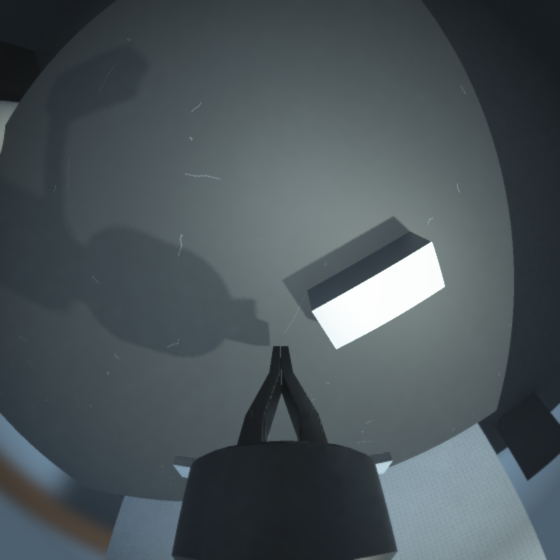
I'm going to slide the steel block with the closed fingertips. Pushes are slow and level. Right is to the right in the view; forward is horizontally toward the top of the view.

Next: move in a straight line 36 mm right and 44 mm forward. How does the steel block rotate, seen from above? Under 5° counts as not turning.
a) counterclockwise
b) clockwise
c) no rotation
b

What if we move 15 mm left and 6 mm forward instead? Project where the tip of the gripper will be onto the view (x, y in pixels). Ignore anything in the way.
[259, 351]

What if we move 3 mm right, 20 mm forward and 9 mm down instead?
[284, 327]

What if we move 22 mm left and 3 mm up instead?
[249, 360]

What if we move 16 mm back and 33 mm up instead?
[281, 408]
